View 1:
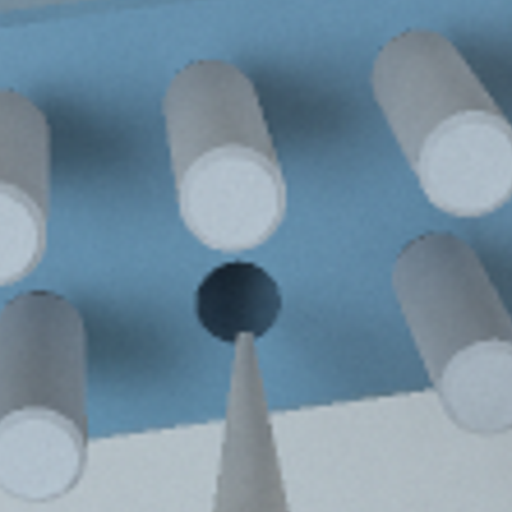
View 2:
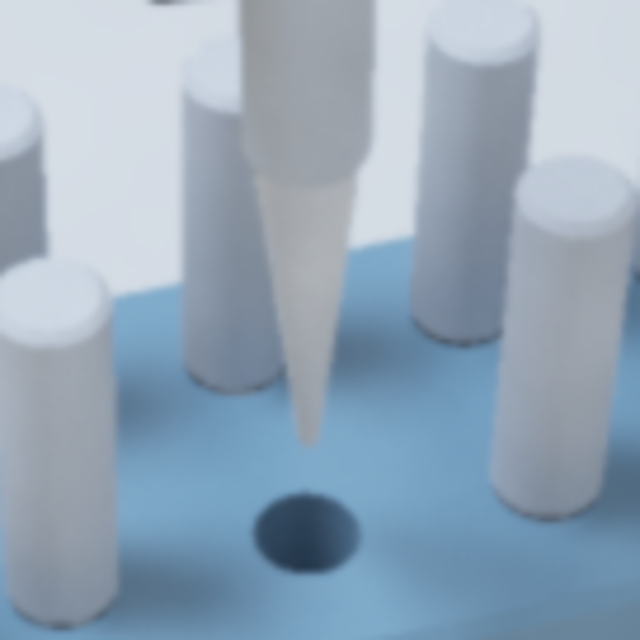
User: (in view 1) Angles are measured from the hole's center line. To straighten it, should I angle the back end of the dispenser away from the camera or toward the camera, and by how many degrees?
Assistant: Toward the camera, 9 degrees

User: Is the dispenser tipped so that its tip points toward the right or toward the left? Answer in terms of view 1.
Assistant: Its tip points toward the right.

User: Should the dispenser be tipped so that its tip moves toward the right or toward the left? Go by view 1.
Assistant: Its tip should move toward the left.

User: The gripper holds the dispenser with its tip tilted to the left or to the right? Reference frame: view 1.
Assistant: The tip is tilted to the right.
